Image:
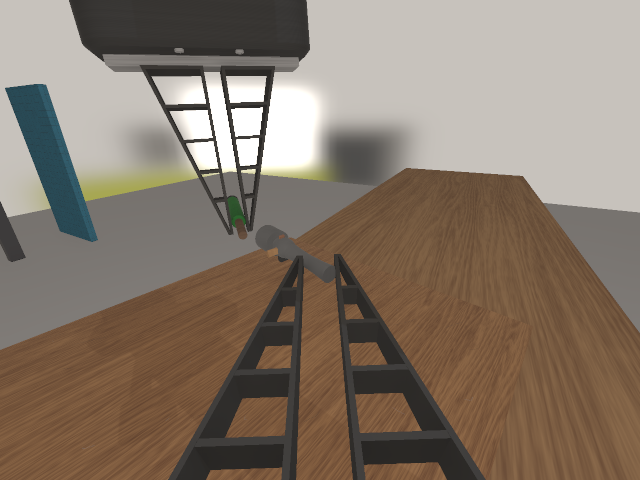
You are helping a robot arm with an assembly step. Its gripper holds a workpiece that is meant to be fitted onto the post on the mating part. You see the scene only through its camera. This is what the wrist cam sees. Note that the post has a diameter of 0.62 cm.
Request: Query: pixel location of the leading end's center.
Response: (266, 236)

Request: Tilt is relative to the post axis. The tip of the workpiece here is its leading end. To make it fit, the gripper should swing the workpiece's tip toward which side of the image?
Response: Right

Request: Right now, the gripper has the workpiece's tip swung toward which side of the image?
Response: Left

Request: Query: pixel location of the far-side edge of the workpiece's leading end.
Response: (270, 246)

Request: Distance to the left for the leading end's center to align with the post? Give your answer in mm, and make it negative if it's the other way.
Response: 14.5

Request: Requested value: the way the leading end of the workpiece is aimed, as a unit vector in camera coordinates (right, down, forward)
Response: [-0.64, -0.31, 0.71]

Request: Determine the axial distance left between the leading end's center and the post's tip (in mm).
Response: 9.1 mm

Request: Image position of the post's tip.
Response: (243, 235)
